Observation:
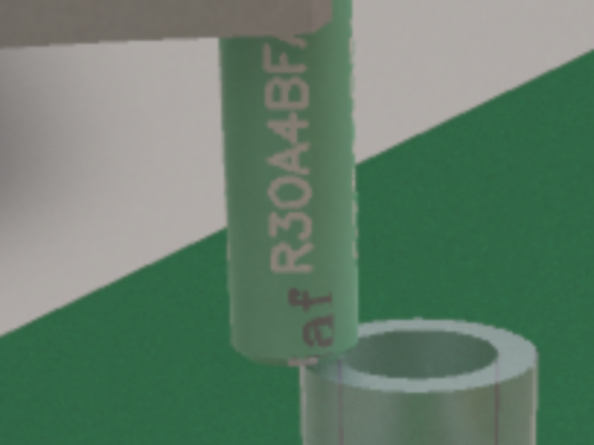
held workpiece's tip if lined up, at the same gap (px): (418, 347)
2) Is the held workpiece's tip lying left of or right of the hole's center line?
left
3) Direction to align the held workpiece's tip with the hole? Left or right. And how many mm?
11.5 mm right
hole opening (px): (418, 353)
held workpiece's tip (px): (295, 349)
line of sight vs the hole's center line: 72°
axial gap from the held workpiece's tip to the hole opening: 0.6 mm
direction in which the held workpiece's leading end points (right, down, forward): [0.01, 0.94, 0.33]
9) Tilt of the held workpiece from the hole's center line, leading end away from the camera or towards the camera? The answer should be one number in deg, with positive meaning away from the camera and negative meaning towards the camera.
-1
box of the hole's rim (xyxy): [338, 329, 498, 378]
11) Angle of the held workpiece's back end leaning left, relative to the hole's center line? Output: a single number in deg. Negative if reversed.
0
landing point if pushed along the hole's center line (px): (295, 355)
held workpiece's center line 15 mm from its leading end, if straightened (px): (290, 191)
